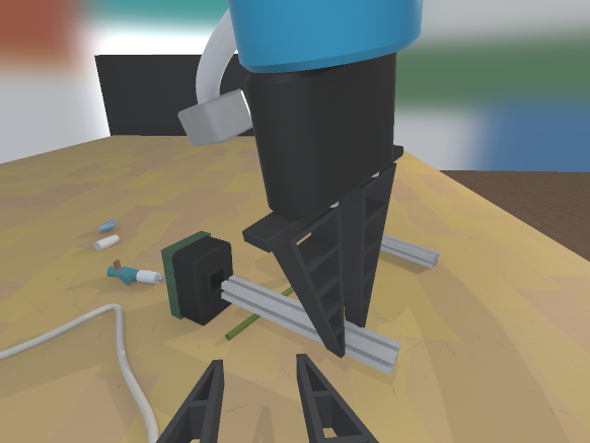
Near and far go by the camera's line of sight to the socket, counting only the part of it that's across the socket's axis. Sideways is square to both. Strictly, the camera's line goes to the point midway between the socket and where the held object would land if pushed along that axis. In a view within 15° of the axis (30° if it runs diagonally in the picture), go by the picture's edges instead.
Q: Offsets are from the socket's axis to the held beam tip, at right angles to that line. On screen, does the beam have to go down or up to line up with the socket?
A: Up
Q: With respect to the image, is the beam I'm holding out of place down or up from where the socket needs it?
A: down
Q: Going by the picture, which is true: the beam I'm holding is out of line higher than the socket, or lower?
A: lower
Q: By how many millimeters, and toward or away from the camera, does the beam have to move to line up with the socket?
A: 2.3 mm away from the camera.
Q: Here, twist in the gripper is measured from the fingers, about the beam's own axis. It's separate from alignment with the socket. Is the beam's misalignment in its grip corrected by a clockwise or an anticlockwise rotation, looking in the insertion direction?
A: Anticlockwise
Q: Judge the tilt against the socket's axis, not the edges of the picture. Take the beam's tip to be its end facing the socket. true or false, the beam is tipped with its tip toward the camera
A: true
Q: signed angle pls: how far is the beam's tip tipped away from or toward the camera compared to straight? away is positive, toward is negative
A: -2°
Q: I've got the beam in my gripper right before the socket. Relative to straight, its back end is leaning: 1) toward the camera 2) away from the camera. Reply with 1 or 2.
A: 2
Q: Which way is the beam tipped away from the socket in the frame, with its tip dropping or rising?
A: rising
